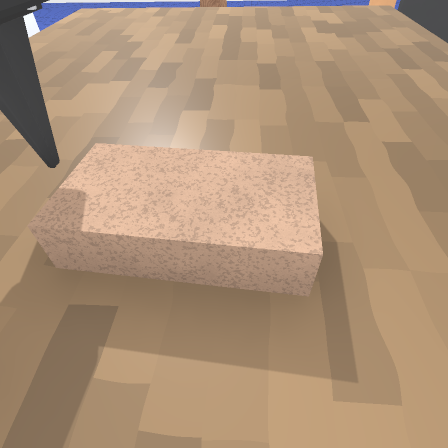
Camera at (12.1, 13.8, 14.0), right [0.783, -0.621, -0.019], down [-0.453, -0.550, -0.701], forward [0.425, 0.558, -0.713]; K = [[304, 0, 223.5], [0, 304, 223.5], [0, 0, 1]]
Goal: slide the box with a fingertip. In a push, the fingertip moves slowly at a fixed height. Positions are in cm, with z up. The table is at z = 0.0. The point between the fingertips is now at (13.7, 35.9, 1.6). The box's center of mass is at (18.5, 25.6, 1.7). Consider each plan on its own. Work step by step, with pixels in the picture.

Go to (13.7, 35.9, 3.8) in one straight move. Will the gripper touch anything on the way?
Path of the gripper's tip: (54, 165) to (40, 136)
Height above the table: 1.6 cm to 3.8 cm
Nothing is in the way.
Answer: No.

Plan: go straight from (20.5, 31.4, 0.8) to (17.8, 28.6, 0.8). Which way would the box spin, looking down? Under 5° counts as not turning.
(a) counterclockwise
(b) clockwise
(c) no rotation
Center of mass: (189, 210)
Path: (169, 166) to (155, 200)
Looking along the push, its line passes 2.6 cm right of the center of mass.
Pushing on the right turns it counterclockwise.
Answer: a

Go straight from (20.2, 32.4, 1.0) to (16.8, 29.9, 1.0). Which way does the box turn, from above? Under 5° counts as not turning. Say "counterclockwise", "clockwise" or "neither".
Center of mass: (189, 210)
Path: (158, 159) to (133, 194)
Looking along the push, its line passes 4.5 cm right of the center of mass.
Pushing on the right turns it counterclockwise.
Answer: counterclockwise

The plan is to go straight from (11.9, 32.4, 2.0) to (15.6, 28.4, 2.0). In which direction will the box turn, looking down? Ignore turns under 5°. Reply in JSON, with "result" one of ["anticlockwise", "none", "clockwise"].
Center of mass: (189, 210)
Path: (40, 195) to (122, 202)
Looking along the push, its line passes 0.1 cm right of the center of mass.
That leaves almost no lever to turn it.
Answer: {"result": "none"}

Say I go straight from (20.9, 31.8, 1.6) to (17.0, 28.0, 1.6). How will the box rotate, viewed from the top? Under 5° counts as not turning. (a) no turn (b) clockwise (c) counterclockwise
Center of mass: (189, 210)
Path: (170, 153) to (147, 201)
Looking along the push, its line passes 2.8 cm right of the center of mass.
Pushing on the right turns it counterclockwise.
Answer: c

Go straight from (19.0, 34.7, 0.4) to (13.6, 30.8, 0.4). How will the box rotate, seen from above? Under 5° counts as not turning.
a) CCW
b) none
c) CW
Center of mass: (189, 210)
Path: (132, 159) to (83, 215)
Looking along the push, its line passes 7.1 cm right of the center of mass.
Pushing on the right turns it counterclockwise.
Answer: a

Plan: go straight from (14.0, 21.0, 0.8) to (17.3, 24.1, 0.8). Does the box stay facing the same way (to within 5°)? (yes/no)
Center of mass: (189, 210)
Path: (165, 317) to (187, 244)
Looking along the push, its line passes 0.2 cm right of the center of mass.
That leaves almost no lever to turn it.
Answer: yes
